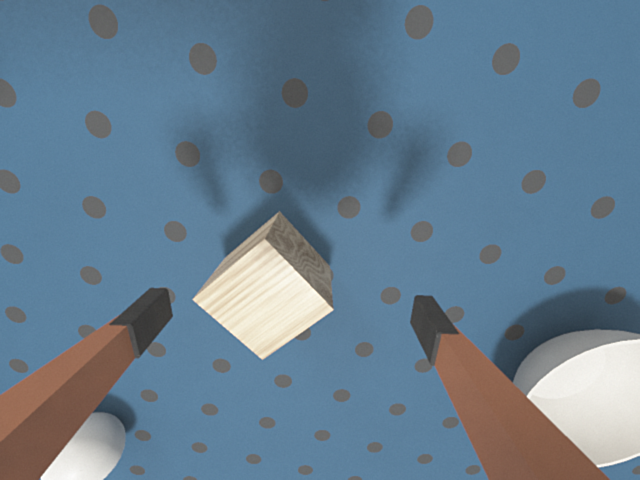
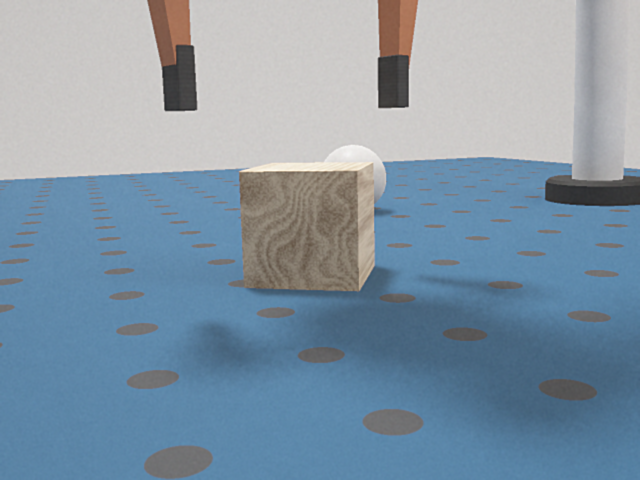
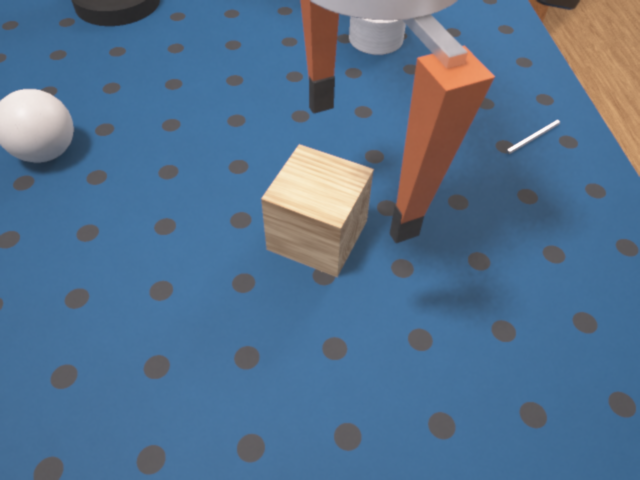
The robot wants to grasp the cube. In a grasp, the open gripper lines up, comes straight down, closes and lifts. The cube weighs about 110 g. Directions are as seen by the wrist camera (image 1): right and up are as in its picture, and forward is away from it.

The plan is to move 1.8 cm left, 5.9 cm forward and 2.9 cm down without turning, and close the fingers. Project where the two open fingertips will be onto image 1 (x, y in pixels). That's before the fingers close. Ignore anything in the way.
(192, 326) and (355, 330)

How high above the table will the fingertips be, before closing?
3.9 cm

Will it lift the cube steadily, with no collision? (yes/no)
no

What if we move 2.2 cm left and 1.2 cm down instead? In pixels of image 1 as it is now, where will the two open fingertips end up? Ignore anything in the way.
(121, 330) and (362, 336)

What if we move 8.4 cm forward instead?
(231, 277) and (374, 281)

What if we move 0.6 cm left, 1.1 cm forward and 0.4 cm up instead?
(171, 290) and (392, 296)

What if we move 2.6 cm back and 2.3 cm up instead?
(130, 254) and (436, 263)
